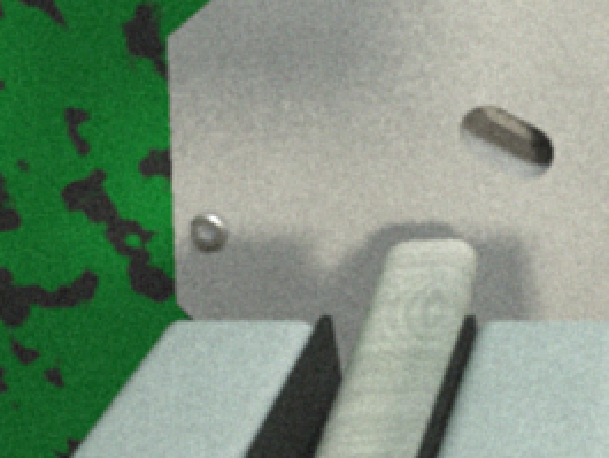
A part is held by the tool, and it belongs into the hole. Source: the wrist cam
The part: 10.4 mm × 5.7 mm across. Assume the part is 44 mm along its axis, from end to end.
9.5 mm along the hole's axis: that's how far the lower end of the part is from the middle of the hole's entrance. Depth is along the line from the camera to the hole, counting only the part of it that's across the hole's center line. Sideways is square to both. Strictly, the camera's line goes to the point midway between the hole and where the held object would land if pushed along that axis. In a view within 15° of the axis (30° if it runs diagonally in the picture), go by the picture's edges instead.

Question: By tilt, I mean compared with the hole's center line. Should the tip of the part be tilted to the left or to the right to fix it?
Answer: The tip should be tilted to the right.
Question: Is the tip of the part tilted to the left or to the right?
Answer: The tip is tilted to the left.
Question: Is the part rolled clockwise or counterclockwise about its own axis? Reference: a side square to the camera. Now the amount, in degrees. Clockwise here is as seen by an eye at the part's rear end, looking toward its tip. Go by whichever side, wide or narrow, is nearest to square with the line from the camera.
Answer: Counterclockwise, 18°
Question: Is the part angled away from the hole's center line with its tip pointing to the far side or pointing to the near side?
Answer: Far side
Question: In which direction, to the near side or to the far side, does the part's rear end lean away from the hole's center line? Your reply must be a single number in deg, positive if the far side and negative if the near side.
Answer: -5
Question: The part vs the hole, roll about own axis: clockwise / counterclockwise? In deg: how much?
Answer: Counterclockwise, 30°
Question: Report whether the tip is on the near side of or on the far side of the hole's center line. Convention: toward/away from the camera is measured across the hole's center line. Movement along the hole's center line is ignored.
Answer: Far side
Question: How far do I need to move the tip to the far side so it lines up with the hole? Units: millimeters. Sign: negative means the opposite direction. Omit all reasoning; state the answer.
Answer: -12.7
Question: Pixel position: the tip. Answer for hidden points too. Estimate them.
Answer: [431, 260]
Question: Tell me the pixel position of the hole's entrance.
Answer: [506, 143]
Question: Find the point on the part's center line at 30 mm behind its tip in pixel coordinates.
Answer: [387, 426]
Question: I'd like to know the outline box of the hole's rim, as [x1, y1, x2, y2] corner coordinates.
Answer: [459, 105, 554, 179]
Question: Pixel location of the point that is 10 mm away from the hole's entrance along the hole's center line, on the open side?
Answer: [488, 178]
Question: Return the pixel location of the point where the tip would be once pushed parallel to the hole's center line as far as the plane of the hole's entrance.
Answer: [452, 222]
